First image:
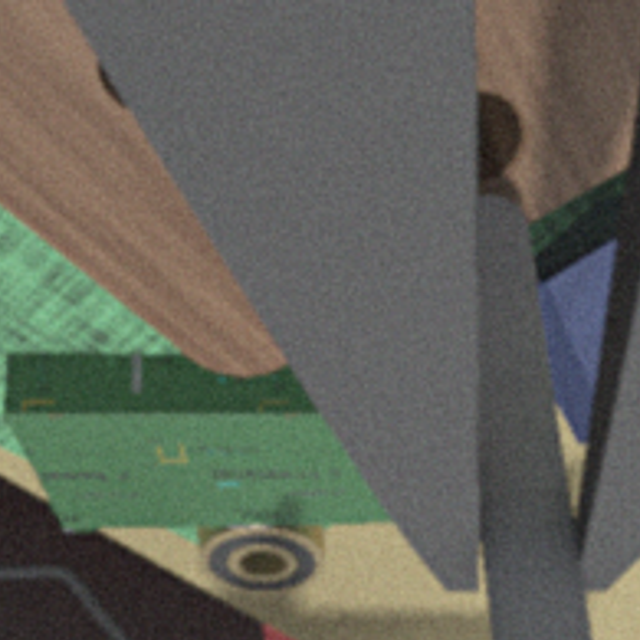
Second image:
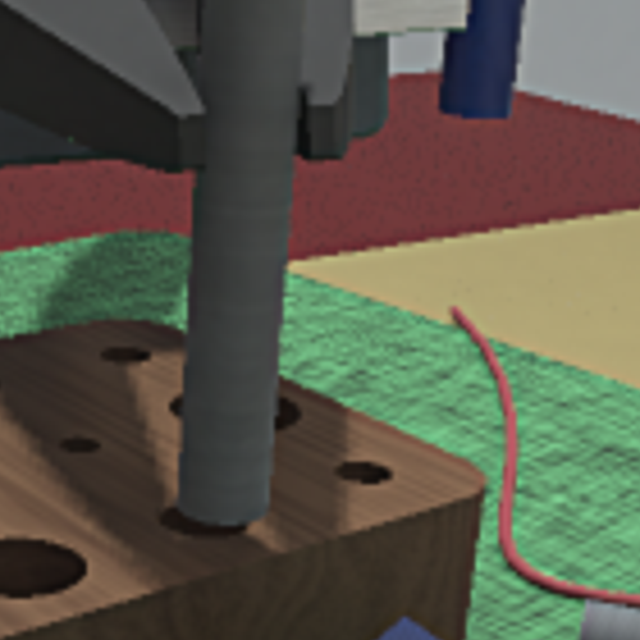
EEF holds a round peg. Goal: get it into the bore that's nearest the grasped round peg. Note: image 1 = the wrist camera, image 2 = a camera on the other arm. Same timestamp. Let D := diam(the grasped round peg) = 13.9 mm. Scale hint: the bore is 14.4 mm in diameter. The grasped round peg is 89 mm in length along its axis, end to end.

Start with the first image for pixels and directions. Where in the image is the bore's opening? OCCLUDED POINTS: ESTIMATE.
(476, 143)
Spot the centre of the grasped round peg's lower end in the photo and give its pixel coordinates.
(485, 235)
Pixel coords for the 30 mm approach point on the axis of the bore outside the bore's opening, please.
(497, 295)
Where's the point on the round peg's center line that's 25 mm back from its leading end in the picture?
(502, 358)
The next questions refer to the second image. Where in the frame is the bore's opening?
(204, 516)
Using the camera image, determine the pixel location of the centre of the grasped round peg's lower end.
(222, 505)
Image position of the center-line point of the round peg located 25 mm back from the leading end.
(232, 349)
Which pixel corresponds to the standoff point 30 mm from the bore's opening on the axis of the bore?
(215, 335)
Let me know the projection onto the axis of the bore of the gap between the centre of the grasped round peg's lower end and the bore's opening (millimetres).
6.5 mm
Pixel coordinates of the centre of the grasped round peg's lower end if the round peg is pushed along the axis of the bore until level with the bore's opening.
(220, 544)
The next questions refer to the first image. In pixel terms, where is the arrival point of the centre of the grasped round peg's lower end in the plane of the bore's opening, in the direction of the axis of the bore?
(481, 205)
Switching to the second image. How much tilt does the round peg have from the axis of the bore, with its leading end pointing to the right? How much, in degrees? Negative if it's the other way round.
0
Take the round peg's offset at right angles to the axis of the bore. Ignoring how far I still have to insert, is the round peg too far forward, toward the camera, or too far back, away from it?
It's too far forward.
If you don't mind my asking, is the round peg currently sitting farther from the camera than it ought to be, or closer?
closer
